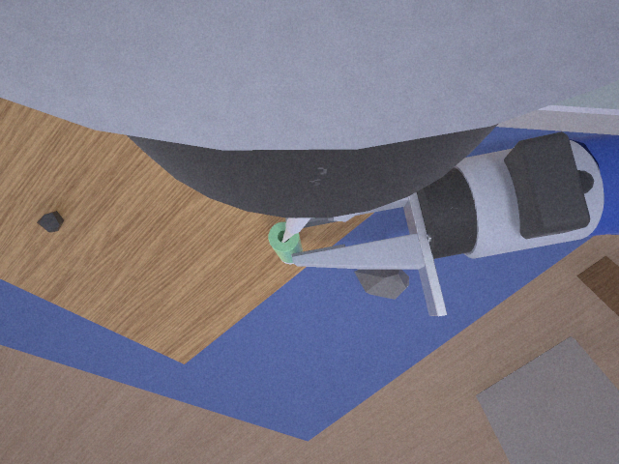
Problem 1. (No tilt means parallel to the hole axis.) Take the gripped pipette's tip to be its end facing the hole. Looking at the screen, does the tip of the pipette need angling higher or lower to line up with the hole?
Lower
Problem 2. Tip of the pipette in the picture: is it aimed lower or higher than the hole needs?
higher
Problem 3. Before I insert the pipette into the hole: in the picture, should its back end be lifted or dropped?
Lifted
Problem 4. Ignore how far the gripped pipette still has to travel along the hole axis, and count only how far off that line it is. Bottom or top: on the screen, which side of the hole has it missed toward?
bottom
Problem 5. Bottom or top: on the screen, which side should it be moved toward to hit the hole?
top
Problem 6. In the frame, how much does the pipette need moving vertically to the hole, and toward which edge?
3.4 mm, toward the top edge
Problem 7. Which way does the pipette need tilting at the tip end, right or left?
Right
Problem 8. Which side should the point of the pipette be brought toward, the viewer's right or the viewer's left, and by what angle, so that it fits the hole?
The viewer's right, 10.7°
